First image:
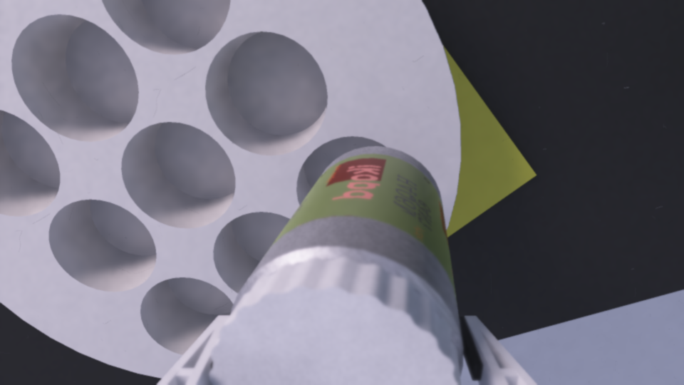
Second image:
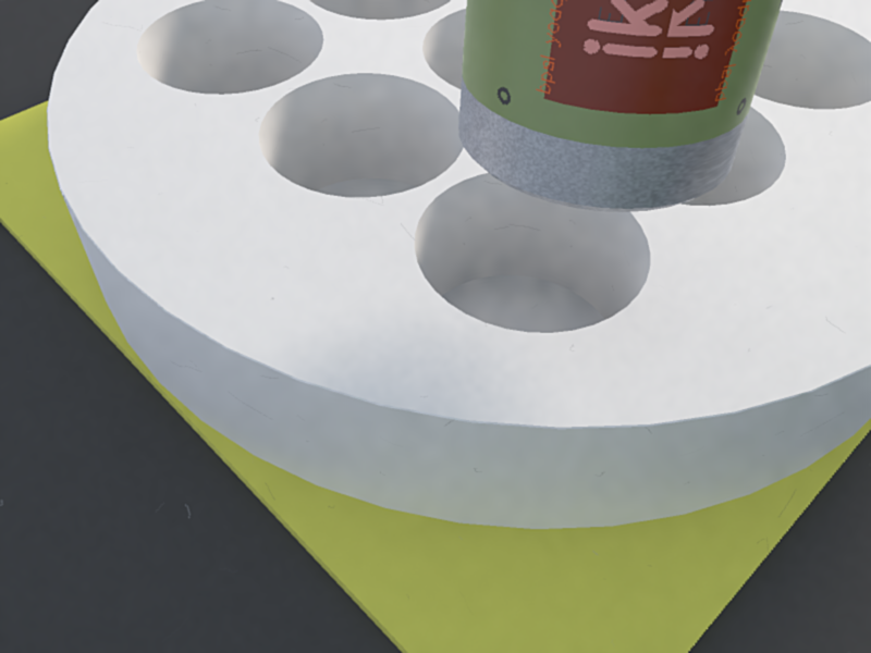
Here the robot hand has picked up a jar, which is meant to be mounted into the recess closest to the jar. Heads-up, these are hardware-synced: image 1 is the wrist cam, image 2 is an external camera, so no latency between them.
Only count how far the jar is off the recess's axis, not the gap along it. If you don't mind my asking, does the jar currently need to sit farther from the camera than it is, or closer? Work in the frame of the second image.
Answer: farther

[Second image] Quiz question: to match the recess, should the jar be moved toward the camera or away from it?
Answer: Away from it

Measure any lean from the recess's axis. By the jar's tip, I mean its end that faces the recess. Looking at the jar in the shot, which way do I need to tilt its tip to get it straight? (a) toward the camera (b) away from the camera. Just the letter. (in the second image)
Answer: b

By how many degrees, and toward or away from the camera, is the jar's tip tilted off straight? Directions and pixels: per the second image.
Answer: 9 degrees, toward the camera.

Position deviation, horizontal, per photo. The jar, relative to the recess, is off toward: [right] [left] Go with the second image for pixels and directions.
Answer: Right

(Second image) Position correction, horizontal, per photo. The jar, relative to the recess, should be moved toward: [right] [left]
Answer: Left
